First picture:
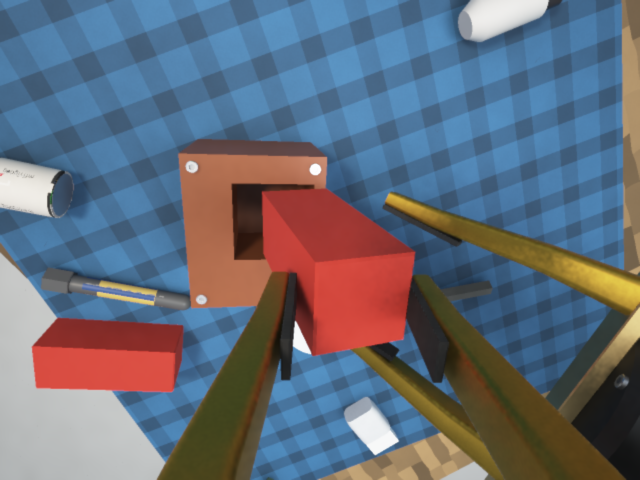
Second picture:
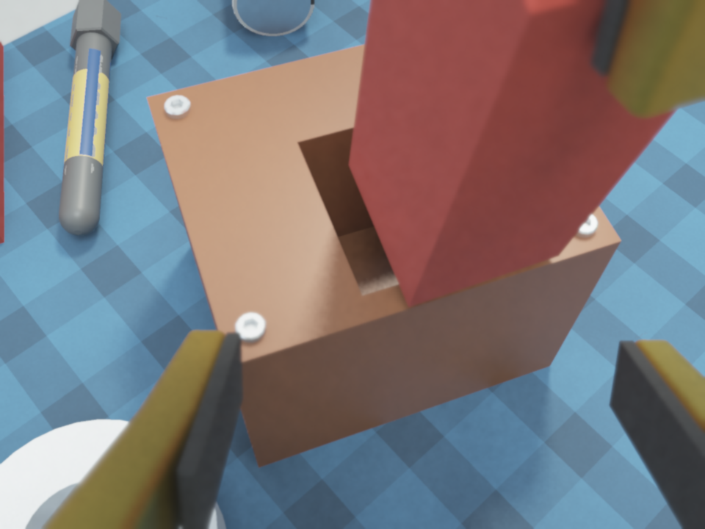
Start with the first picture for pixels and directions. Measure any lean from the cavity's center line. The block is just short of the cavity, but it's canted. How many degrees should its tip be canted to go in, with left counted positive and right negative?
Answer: -9°

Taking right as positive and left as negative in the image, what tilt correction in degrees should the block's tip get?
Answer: 9°

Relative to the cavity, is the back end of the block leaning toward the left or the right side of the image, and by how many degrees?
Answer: Toward the right side, 9 degrees

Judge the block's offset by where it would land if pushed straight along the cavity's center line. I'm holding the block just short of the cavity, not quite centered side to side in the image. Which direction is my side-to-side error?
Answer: Rightward.

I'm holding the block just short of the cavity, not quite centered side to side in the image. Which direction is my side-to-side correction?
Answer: Leftward.

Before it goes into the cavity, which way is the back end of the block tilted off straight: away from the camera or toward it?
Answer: The back end is tilted 2° away from the camera.
